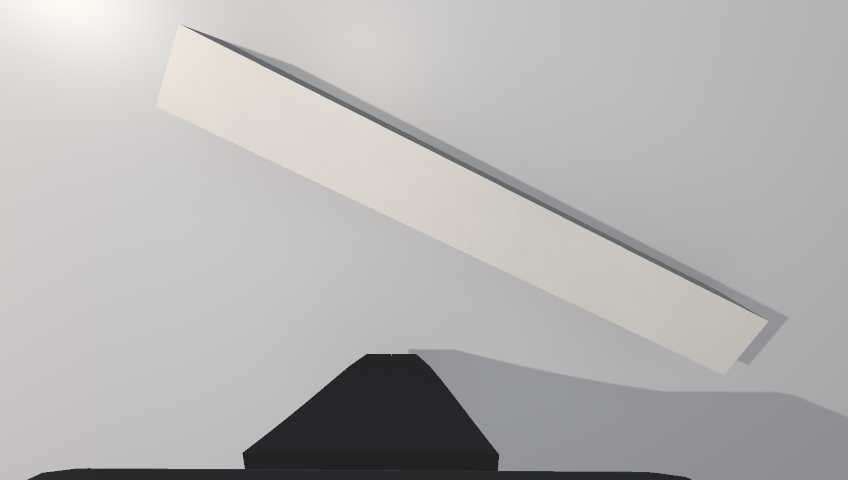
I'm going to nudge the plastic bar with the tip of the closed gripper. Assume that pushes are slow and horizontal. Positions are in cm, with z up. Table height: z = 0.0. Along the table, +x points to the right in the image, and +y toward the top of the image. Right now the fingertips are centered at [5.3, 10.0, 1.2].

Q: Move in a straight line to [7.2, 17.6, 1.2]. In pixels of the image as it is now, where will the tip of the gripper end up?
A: [453, 132]

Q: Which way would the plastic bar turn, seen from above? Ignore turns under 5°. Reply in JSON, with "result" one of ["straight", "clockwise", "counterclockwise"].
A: {"result": "clockwise"}

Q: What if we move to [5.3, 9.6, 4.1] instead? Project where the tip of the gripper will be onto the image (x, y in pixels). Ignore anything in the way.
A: [384, 452]
